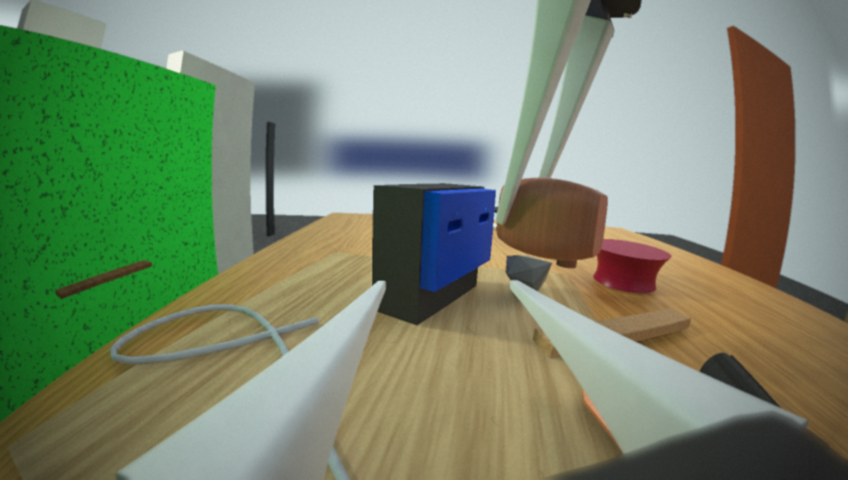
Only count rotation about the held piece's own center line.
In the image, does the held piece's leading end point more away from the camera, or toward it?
Away
